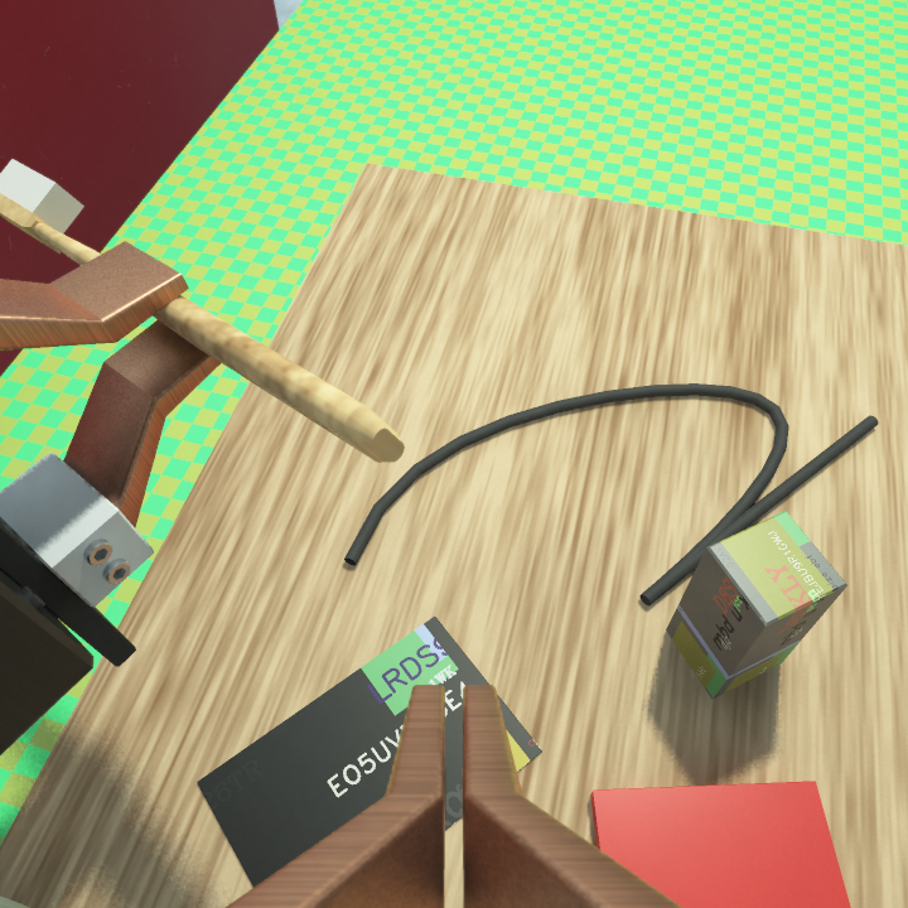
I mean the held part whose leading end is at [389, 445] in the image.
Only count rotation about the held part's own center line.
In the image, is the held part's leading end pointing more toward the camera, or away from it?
Toward
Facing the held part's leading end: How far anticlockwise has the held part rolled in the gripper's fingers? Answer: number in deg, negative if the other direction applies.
19
